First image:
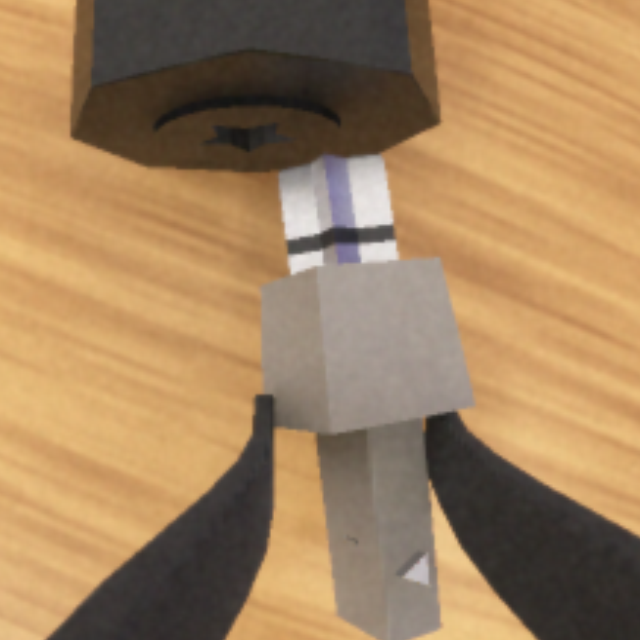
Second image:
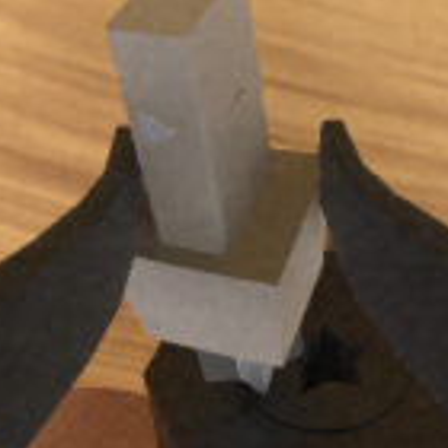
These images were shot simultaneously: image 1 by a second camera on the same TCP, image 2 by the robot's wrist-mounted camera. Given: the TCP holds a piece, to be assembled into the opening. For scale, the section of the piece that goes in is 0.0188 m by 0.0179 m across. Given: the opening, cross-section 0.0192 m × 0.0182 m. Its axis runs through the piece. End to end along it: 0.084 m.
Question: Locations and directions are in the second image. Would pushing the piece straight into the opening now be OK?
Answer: Not yet. Tilt the piece's rear end 5° to the right, pivoting on its leading end. Roll it 22° anticlockwise, as seen from its rear end. Move the piece 14.6 mm to the right and 4.3 mm away from the viewer. Then guide it straight in.
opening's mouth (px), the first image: (247,137)
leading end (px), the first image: (332,165)
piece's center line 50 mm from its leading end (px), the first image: (368,444)
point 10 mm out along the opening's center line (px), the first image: (249,189)
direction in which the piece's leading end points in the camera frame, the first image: [-0.12, -0.99, 0.01]
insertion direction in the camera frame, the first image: [-0.04, -1.00, 0.02]
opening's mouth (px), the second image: (327,358)
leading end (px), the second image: (250,357)
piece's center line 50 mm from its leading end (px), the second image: (214,180)
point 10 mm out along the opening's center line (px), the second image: (329,331)
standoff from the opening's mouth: 6.7 mm
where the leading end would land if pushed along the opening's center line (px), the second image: (251,375)
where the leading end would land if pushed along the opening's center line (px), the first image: (330,130)

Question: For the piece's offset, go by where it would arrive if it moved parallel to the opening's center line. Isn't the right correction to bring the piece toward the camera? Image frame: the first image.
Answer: No

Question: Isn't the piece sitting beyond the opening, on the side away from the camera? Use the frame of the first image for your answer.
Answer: No

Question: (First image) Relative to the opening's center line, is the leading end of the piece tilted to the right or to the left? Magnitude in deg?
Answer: left, 5°

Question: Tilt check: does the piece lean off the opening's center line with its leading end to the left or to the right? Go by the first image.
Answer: left

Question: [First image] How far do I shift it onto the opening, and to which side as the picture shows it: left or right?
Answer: 15.1 mm to the left

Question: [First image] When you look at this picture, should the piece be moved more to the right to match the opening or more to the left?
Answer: left
